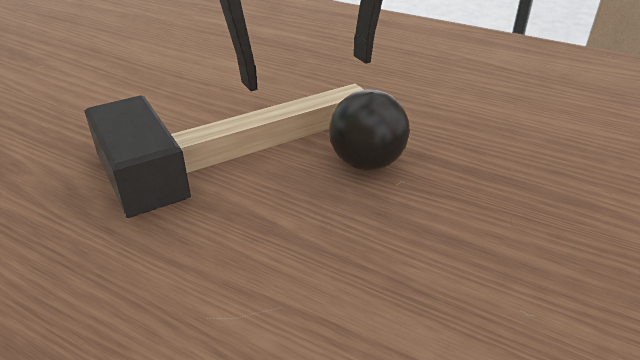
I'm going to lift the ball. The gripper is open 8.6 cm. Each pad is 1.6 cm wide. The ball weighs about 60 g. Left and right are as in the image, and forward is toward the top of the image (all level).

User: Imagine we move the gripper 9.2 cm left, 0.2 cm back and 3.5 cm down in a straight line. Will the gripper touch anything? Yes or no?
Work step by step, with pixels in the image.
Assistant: Path of the gripper's tip: (308, 71) to (186, 115)
Height above the table: 6.4 cm to 2.9 cm
After 6.7 cm, a finger hits the mallet at (162, 122).
Answer: Yes
